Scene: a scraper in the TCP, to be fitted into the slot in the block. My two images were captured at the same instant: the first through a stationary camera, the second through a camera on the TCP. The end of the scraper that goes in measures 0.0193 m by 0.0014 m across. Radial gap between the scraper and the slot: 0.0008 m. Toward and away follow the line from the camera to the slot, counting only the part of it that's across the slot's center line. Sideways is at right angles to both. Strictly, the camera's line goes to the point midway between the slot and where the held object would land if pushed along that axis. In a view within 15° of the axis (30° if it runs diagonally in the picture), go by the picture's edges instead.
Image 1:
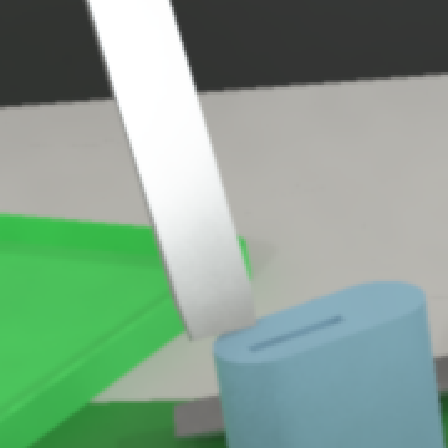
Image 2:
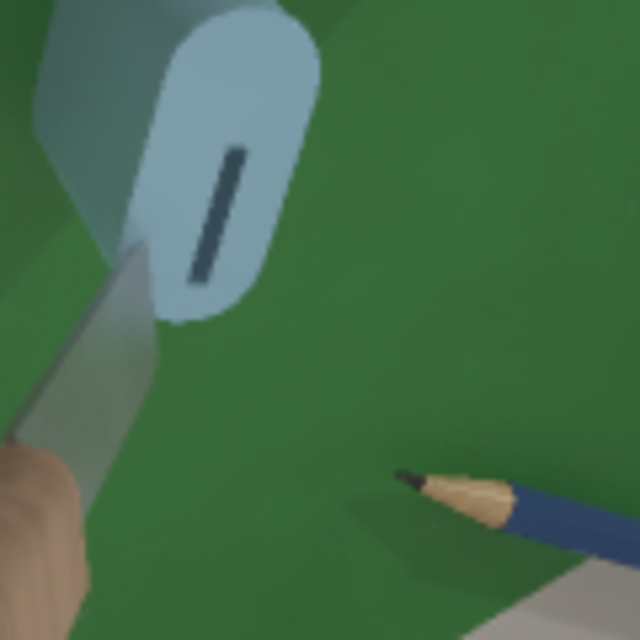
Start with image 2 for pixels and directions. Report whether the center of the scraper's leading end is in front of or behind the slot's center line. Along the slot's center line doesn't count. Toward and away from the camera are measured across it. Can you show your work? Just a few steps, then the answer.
Image 2: leading end at [150, 297], slot at [217, 217]
Image 1: leading end at [224, 333], slot at [297, 333]
Let g be the gap along the axis, d the offset away from image 2's camera, and s the offset to the right in image 2
s ≈ -13.5 mm
In image 2 it looks 3.9 mm out along the axis: 0.51 g + 0.86 d + 0.05 s = 3.9
In image 1 it looks 2.3 mm out along the axis: 0.91 g - 0.38 d - 0.14 s = 2.3
Solving: g = 2.1 mm, d = 4.0 mm
Answer: behind

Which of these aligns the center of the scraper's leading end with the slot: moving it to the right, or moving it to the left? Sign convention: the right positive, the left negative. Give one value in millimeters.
13.5

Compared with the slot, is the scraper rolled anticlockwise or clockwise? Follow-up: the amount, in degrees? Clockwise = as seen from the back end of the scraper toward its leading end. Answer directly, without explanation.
anticlockwise, 20°

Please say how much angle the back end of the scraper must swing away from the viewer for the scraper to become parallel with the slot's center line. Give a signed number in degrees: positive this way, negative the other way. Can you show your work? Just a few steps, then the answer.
Leading end at [150, 297]
50 mm back along its center line: [73, 432]
If it were straight, that would be at [269, 501]
The difference has a component of 130.3 px toward the viewer
At about 7.34 px/mm, that's 130.3 / 7.34 = 17.8 mm
Its back end leans asin(17.8 / 50) = 21° that way, so its leading end points away from the viewer
Answer: 21

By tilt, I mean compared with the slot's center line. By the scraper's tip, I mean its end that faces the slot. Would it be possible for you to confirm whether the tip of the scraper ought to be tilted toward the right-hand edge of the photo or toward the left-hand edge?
It ought to be tilted toward the left-hand edge.

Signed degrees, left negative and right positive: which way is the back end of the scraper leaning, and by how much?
-16°
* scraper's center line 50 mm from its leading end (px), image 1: [154, 93]
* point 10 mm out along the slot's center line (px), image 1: [290, 287]
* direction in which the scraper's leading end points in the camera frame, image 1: [0.29, 0.96, -0.05]
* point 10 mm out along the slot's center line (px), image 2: [240, 248]
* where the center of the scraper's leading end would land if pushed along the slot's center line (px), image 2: [146, 291]
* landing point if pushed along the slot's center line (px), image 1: [226, 342]
